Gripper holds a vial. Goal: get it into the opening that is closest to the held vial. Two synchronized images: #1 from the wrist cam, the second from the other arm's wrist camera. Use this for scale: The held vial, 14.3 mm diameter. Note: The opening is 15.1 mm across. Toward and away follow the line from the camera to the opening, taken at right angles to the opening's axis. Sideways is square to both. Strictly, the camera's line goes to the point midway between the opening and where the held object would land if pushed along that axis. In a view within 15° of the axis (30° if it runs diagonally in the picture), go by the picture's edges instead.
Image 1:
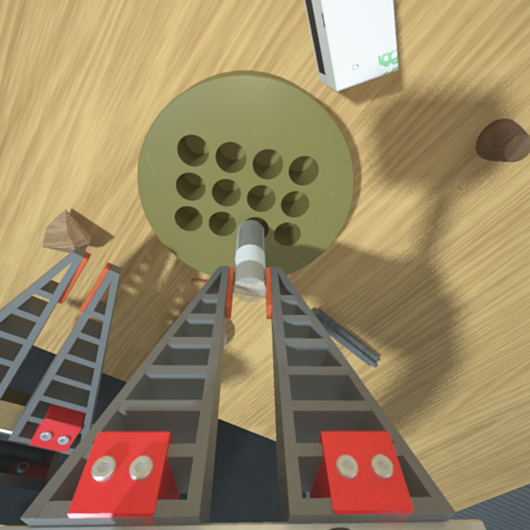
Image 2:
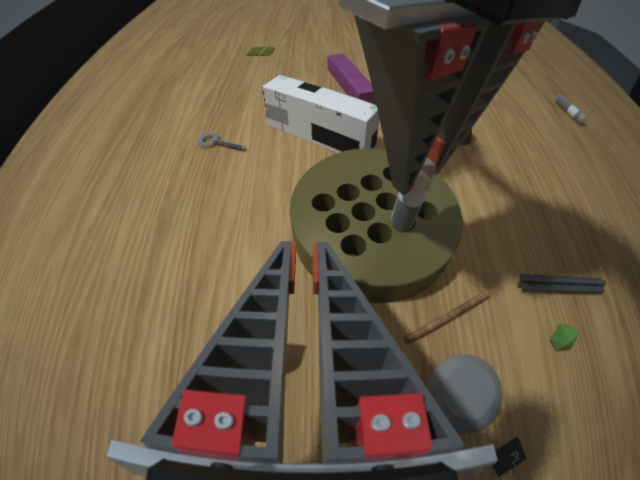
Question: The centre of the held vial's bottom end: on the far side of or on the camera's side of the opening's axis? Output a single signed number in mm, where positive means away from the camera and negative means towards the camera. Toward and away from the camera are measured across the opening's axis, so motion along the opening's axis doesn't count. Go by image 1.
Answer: 0
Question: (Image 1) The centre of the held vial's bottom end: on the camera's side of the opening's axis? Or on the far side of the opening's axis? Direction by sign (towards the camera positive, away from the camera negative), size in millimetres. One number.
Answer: 0
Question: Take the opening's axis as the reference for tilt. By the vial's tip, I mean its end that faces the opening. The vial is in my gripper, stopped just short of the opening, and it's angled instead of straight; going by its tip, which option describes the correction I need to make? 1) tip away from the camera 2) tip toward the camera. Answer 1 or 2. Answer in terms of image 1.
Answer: 1
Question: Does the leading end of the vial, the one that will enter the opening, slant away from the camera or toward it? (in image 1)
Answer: toward
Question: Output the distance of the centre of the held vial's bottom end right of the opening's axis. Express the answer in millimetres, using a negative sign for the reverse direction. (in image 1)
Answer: -2
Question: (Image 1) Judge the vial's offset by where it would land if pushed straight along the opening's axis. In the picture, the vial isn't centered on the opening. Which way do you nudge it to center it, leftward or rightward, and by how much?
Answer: Rightward, 2 mm
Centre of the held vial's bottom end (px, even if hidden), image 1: (250, 230)
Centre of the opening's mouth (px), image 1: (255, 229)
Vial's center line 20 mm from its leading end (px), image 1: (250, 251)
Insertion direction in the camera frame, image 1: [-0.02, -0.56, 0.83]
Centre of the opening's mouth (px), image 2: (403, 221)
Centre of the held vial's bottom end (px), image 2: (401, 221)
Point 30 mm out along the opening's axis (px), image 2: (413, 188)
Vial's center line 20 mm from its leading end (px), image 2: (409, 201)
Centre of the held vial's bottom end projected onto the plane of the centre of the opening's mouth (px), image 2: (401, 223)
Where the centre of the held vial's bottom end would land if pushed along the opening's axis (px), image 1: (250, 229)
